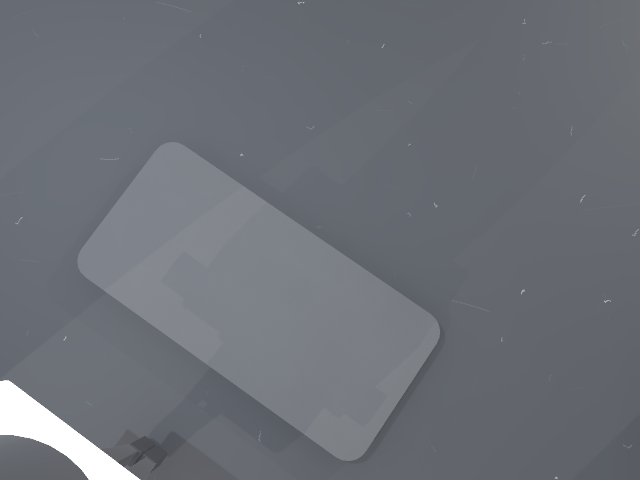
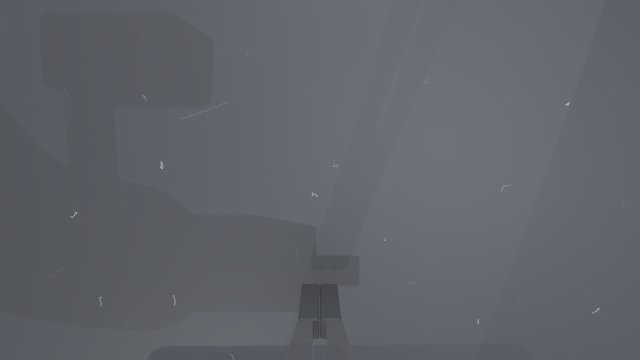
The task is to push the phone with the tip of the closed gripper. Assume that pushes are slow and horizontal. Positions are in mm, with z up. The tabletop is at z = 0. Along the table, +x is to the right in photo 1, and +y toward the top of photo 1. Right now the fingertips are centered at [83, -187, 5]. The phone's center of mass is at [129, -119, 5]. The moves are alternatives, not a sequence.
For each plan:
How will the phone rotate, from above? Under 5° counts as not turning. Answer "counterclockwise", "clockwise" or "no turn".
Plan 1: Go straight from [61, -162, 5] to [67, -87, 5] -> clockwise
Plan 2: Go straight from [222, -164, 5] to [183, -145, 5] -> no turn
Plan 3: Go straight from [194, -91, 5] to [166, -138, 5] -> clockwise
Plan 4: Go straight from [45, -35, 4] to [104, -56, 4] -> clockwise
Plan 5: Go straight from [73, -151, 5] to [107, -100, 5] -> clockwise
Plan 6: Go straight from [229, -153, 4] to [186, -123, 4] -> counterclockwise
